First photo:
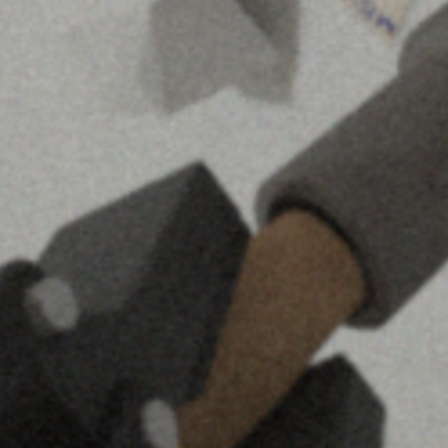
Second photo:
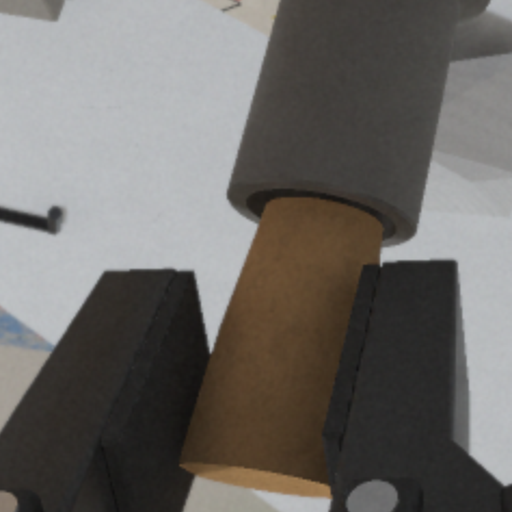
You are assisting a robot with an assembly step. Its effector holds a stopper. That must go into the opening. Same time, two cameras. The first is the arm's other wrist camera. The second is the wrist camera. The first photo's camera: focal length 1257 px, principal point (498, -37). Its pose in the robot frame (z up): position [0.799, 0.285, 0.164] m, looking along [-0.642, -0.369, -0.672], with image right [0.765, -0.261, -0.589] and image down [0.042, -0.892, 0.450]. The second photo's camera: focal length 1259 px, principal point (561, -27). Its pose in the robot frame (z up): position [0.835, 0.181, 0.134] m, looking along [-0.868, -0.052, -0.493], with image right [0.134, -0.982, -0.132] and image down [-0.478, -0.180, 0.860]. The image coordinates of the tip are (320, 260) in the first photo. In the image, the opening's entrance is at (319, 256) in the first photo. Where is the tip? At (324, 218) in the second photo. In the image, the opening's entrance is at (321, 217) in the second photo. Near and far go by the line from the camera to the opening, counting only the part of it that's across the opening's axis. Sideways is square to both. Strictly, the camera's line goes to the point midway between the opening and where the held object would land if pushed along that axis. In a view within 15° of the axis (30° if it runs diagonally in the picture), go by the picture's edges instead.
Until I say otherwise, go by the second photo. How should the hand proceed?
It's lined up and straight, so push it straight in.
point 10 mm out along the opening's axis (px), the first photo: (264, 305)
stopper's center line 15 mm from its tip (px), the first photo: (236, 334)
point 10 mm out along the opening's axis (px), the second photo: (303, 294)
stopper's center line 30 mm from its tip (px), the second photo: (266, 468)
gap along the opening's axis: 0 mm
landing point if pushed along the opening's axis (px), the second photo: (324, 217)
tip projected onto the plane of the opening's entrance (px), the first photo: (320, 259)
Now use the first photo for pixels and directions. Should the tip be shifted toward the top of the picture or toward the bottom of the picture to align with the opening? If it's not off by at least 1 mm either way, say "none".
none
